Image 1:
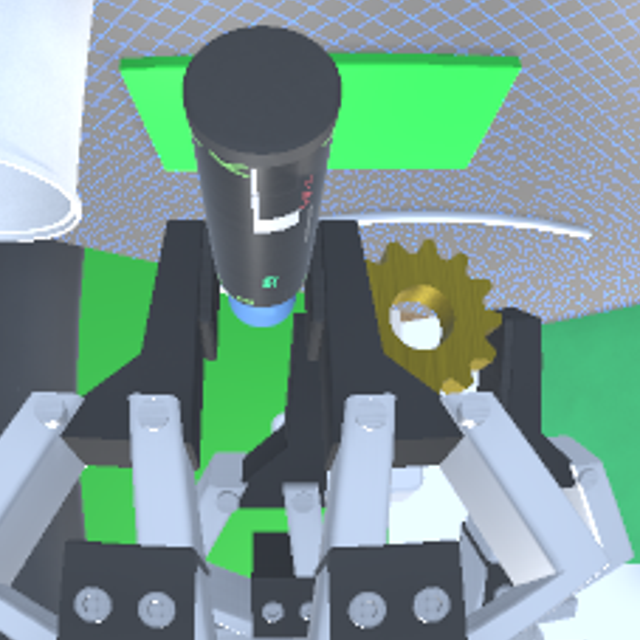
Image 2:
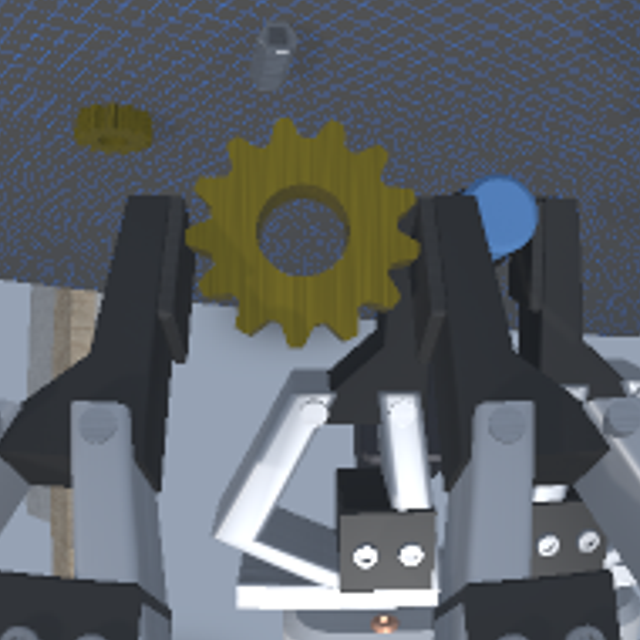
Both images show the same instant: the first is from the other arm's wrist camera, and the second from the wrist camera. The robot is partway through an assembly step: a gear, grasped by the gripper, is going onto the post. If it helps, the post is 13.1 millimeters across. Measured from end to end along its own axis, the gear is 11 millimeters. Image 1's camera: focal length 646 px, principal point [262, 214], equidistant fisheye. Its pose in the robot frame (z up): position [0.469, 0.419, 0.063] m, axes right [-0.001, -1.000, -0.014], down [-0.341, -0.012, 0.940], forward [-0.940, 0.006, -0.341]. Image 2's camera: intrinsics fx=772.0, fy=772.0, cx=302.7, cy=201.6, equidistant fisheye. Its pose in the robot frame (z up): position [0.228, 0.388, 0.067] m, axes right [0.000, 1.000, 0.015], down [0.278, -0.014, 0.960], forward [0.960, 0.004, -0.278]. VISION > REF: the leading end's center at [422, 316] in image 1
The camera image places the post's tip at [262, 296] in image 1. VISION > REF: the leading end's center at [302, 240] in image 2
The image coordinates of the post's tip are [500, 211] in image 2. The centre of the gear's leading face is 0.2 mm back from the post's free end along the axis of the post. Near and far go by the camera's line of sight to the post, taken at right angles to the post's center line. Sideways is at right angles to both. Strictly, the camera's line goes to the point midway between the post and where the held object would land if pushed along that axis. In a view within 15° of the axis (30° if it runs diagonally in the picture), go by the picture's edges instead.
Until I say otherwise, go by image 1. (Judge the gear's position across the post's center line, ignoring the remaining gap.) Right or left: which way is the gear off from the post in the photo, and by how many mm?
Right, 30.9 mm
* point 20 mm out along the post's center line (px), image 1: [262, 323]
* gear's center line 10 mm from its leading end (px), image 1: [411, 329]
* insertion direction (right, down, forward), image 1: [0.00, -0.43, -0.90]
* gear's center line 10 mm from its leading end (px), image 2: [302, 230]
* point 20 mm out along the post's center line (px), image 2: [537, 185]
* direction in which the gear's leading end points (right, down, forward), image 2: [0.00, 0.19, 0.98]
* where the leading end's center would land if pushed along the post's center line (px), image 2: [302, 241]
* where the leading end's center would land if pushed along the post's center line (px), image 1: [422, 316]
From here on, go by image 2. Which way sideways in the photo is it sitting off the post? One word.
left
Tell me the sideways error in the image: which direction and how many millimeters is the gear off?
Left, 31.8 mm
